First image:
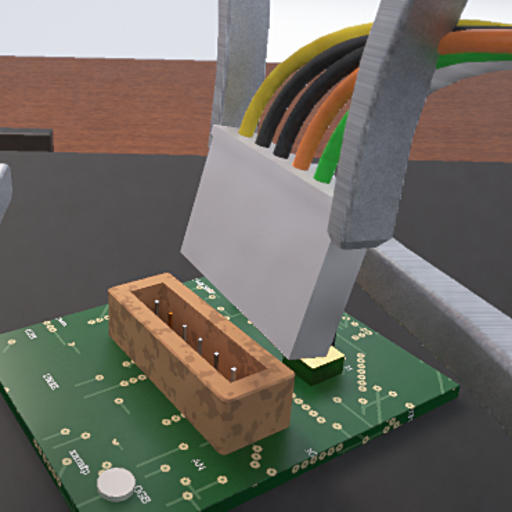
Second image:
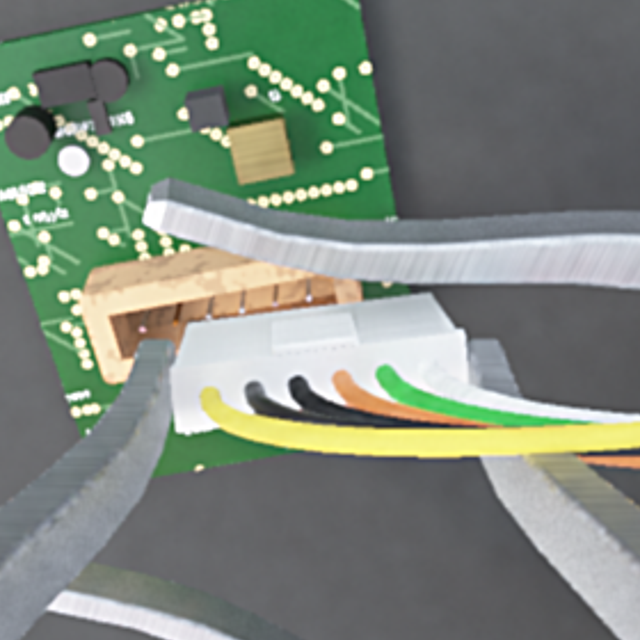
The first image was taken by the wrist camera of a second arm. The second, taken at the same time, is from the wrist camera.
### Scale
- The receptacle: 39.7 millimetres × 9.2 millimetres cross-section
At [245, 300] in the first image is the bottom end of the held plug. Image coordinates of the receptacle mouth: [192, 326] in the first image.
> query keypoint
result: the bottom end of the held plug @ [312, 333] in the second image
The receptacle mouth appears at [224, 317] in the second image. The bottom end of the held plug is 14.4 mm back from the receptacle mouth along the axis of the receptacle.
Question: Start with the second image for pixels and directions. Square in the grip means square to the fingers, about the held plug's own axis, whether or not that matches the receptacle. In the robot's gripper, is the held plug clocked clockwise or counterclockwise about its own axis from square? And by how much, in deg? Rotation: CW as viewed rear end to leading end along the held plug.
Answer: 6.8° counterclockwise
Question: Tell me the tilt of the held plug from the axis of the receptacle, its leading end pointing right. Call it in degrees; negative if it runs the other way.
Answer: -0.5
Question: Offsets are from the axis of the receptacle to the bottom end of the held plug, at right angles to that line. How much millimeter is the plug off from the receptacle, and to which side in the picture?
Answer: 14.8 mm to the right
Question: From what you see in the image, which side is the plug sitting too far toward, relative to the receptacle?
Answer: The right
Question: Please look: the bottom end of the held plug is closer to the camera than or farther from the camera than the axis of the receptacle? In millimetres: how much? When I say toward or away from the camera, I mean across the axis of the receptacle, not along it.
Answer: 5.3 mm closer
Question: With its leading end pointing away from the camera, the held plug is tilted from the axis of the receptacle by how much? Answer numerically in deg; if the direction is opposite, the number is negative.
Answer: +13.2
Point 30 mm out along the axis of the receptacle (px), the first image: [198, 198]
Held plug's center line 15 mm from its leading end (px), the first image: [268, 229]
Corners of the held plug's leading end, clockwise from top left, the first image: [179, 253], [212, 253], [326, 358], [288, 361]
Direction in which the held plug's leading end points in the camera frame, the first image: [-0.24, 0.92, 0.29]
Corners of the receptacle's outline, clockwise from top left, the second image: [107, 315], [331, 272], [341, 320], [122, 360]
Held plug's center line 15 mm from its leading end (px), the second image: [315, 356]
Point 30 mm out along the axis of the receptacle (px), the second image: [212, 404]
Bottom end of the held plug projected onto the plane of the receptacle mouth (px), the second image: [311, 295]
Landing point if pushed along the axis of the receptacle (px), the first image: [240, 363]
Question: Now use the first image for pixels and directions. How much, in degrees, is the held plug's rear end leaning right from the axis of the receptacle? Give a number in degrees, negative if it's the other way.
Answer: +12.5
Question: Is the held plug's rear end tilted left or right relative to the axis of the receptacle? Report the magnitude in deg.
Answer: 12.5° right
